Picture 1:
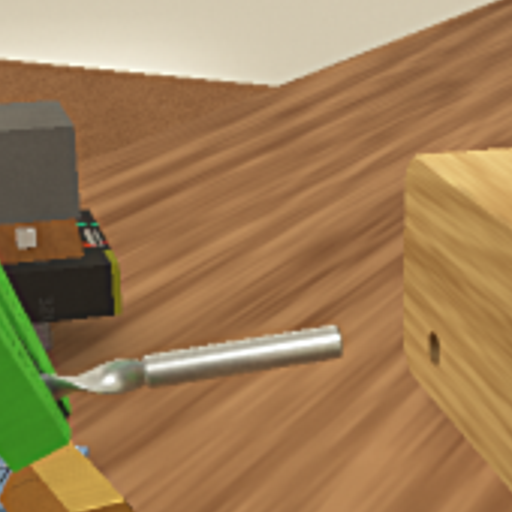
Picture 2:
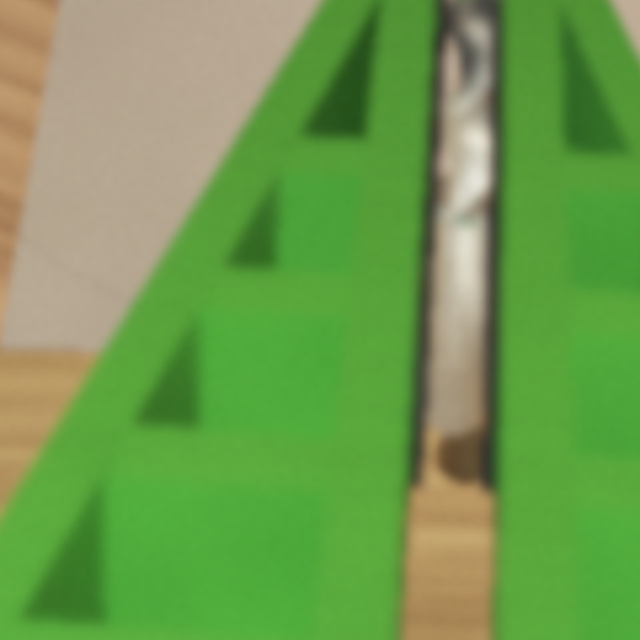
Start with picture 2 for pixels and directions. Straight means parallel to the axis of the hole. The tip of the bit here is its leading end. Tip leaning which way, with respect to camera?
Toward the camera.
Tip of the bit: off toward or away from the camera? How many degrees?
Toward, 4°
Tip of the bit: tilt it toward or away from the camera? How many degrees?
Away, 4°
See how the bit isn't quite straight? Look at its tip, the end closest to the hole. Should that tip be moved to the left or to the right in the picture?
Right
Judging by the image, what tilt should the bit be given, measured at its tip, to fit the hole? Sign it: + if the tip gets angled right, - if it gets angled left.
8°
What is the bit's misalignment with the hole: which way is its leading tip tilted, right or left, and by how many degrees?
Left, 8 degrees
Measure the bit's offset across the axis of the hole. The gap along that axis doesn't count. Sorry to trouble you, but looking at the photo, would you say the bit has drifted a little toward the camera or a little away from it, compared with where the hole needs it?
toward
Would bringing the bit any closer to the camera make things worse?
Yes
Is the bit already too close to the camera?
Yes
